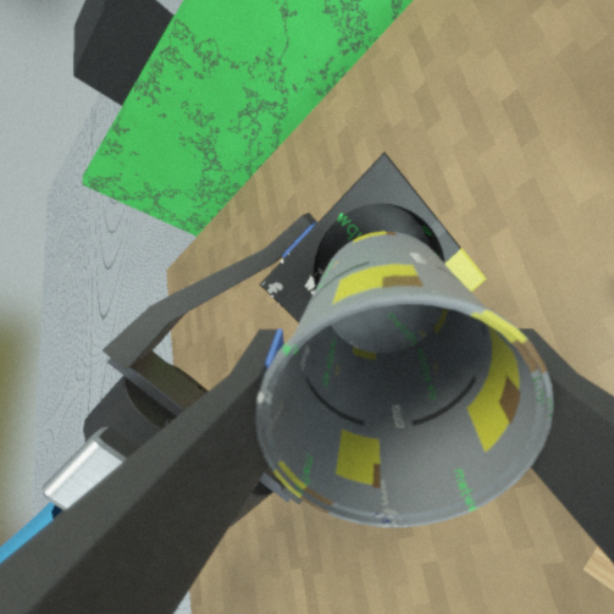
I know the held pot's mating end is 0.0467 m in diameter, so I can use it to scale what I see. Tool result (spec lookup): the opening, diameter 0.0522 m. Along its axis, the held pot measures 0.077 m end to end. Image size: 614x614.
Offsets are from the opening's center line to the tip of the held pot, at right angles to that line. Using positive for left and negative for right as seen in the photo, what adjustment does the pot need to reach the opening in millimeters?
+1 mm
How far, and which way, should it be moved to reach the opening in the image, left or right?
1 mm left
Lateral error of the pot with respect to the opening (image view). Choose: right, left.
Right
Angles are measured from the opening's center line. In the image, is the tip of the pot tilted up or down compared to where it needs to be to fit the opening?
up
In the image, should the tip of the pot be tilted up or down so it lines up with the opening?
down
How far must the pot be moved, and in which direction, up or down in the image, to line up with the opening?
5 mm up
